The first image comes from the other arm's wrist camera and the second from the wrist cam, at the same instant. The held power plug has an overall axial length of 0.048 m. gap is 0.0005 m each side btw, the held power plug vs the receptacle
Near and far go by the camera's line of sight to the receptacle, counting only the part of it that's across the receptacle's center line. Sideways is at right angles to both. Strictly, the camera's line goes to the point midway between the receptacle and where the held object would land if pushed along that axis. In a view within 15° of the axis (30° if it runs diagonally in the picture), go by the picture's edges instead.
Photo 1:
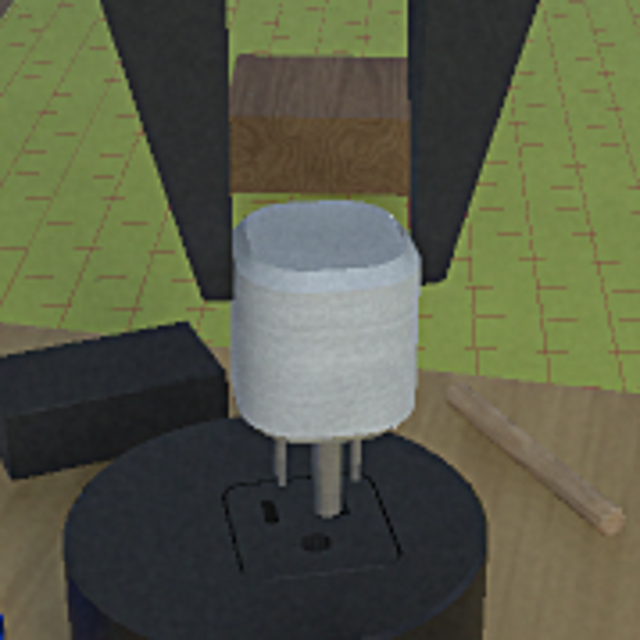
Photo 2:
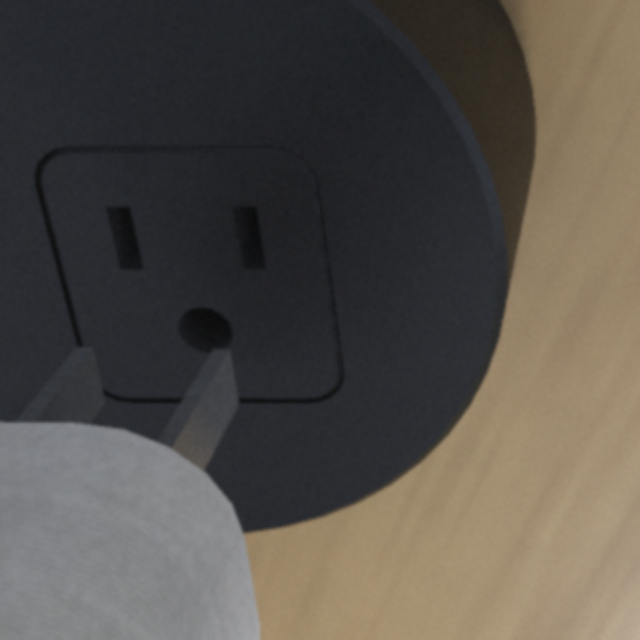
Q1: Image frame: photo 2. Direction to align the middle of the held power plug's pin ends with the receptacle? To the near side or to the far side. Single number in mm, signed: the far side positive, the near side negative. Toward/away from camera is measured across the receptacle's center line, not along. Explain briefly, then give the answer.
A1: Photo 2: tip at [169, 417], receptacle at [195, 282]
Photo 1: tip at [321, 491], receptacle at [309, 524]
Let g be the gap along the axis, d the offset away from photo 2's camera, and s the offset to the right in photo 2
s ≈ 5.2 mm
In photo 2 it looks 11.9 mm out along the axis: 0.61 g + 0.79 d - 0.03 s = 11.9
In photo 1 it looks 5.4 mm out along the axis: 0.82 g - 0.51 d - 0.25 s = 5.4
Solving: g = 11.9 mm, d = 6.0 mm
Answer: -6.0

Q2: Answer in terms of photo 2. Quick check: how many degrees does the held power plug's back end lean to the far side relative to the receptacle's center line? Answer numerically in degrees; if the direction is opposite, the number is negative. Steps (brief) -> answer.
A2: If it were straight, the held power plug would be seen about 44° from end-on
It's seen about 43° from end-on
Its back end leans 44 - 43 = 1° to the near side, so its tip points to the far side
Answer: -1

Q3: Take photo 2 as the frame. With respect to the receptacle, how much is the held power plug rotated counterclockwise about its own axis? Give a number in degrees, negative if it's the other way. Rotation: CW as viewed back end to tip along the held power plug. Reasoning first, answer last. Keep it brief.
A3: Across its tip, its midline runs from [95, 416] to [243, 418]
Matched to the receptacle, that would run from [95, 417] to [242, 417]
So it's rolled about 1° clockwise
Answer: -1
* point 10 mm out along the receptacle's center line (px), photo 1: [309, 476]
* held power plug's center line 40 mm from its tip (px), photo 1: [323, 280]
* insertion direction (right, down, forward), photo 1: [-0.01, 0.89, 0.46]
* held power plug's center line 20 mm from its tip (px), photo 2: [71, 577]
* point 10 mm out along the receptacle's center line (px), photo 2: [156, 336]
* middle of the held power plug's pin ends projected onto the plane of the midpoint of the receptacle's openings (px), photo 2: [213, 346]
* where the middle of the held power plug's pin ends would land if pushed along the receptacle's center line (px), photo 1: [321, 549]

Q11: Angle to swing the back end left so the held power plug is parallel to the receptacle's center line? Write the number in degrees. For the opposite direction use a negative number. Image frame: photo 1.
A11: 1
